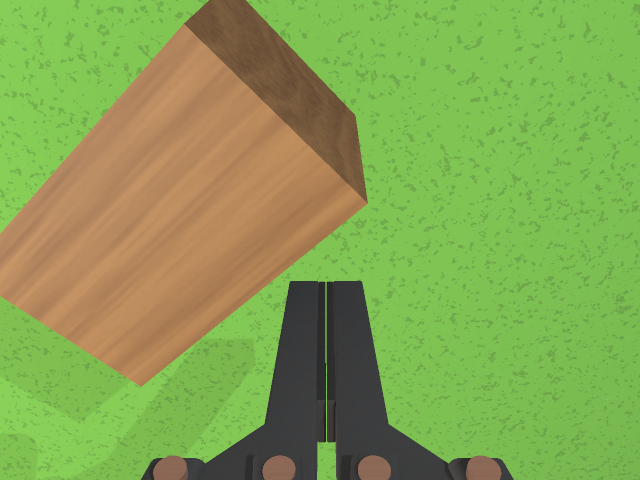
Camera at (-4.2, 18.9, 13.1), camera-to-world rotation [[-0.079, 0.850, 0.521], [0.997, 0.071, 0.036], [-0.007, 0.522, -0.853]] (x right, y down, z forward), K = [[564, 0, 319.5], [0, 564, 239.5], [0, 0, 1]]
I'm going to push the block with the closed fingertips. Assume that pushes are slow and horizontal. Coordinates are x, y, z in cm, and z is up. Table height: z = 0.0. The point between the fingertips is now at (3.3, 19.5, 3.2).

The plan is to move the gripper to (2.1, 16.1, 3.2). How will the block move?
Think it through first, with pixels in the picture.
The push goes from (325, 300) to (164, 241).
In the picture, it goes mostly left.
The center of mass is at (184, 184). Projected to the push's height, it's at (174, 206).
The push's line passes below the center of mass.
Pushing left, below the center of mass, turns it clockwise.
Answer: It slides, and turns clockwise by about 30° (seen from above).
